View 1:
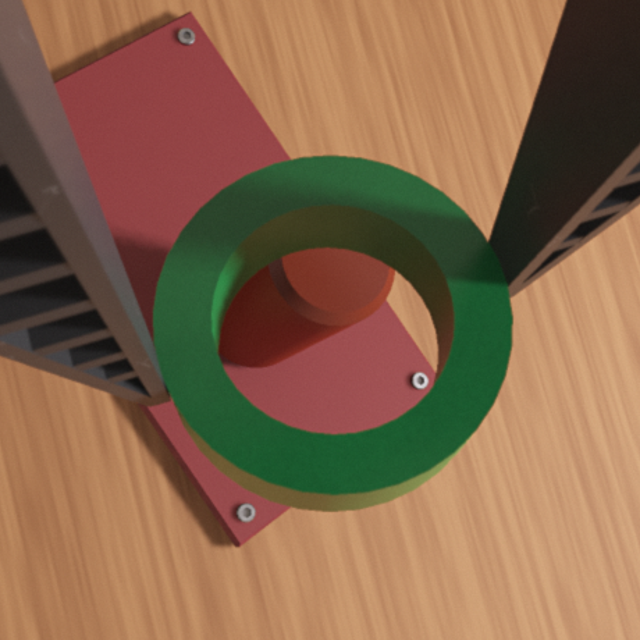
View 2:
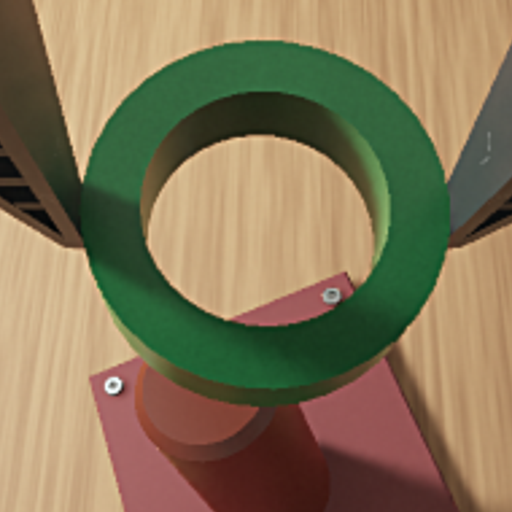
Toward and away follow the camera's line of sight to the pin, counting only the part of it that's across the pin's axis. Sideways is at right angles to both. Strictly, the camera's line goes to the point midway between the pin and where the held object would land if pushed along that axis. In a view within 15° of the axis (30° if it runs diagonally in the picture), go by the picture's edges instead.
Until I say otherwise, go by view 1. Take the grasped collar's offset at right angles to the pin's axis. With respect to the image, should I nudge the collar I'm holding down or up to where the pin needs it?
up

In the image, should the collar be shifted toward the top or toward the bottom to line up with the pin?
Toward the top

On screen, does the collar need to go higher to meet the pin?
Yes

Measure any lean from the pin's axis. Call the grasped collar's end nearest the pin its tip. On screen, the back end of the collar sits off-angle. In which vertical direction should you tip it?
Down

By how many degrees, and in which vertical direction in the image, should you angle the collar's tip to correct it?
16.0° up

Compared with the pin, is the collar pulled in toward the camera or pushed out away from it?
Pulled in

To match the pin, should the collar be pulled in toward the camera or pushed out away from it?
Pushed out

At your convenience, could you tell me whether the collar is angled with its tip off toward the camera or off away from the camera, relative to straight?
Away
